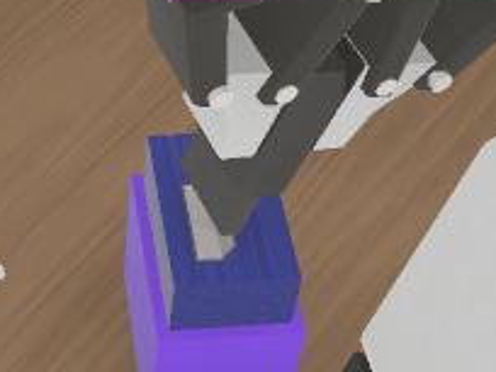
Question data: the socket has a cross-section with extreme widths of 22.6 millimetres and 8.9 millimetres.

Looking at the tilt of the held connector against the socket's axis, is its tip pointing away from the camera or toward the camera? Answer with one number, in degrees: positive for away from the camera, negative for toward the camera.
-5
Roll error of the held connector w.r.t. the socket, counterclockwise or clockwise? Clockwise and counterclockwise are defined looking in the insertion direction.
Counterclockwise
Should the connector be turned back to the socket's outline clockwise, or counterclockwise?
clockwise
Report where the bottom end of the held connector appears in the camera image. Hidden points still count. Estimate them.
(213, 198)
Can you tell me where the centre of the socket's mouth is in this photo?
(209, 220)
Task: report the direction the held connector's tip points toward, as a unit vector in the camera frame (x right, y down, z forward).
[-0.30, 0.66, 0.69]
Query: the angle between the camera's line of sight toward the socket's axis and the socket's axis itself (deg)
41°
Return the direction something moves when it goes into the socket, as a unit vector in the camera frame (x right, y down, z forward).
[-0.01, 0.67, 0.74]
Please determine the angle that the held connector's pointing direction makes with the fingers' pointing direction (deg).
0°
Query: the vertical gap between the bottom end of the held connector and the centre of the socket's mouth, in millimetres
8 mm
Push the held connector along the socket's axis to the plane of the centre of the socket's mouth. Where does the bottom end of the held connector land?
(210, 220)
